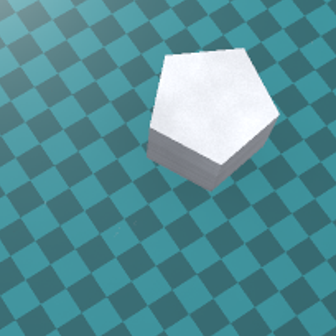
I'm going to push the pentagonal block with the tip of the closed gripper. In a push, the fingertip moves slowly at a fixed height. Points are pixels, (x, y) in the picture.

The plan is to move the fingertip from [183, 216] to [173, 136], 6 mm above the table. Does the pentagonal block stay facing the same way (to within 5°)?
No.

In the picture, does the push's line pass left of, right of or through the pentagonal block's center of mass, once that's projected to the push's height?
Left of it
